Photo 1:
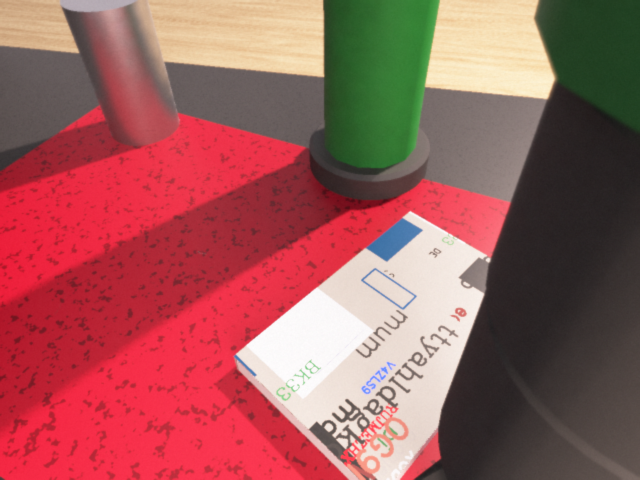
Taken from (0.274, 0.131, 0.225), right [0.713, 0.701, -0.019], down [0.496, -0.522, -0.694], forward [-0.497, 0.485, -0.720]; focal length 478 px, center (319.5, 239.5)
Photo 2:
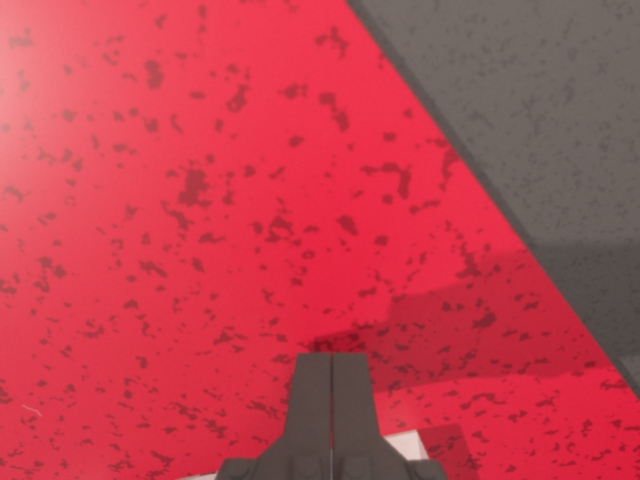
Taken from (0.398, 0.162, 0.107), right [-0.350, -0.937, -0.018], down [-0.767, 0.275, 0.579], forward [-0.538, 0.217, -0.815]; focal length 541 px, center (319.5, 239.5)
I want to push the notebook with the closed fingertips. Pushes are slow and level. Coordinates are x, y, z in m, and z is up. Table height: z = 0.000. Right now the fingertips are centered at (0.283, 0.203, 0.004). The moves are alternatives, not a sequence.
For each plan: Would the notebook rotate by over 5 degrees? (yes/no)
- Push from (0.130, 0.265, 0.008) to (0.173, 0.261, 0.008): no
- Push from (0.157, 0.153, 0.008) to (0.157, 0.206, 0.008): yes
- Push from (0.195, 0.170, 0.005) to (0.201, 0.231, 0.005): no
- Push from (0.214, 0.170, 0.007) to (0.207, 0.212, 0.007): no
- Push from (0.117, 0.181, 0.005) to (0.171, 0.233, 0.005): yes
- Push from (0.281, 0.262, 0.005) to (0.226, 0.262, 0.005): no
